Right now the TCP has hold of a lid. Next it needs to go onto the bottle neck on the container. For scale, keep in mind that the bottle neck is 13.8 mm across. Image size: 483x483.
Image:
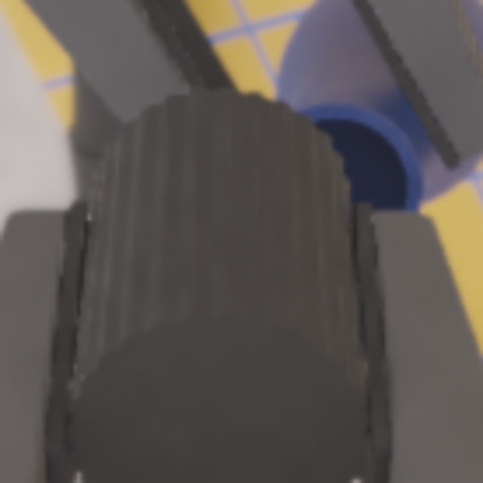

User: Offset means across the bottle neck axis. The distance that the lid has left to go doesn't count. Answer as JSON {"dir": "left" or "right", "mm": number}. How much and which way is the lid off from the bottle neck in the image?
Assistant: {"dir": "left", "mm": 7.9}

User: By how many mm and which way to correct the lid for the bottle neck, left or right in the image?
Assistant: 7.9 mm right

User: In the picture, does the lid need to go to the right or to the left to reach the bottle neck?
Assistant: It needs to go to the right.

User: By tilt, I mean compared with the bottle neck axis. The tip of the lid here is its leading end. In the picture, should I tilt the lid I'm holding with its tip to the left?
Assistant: No

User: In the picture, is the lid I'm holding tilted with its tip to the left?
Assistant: Yes

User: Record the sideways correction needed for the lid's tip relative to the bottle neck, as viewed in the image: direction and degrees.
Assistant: Right, 9°

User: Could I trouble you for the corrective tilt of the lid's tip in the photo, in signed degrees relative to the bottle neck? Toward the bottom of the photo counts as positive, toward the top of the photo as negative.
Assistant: +18°

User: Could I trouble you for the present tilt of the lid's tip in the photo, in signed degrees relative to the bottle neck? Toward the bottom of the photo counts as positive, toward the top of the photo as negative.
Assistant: -18°

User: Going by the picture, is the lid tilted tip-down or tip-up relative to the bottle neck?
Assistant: tip-up

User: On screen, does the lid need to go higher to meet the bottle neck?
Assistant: No
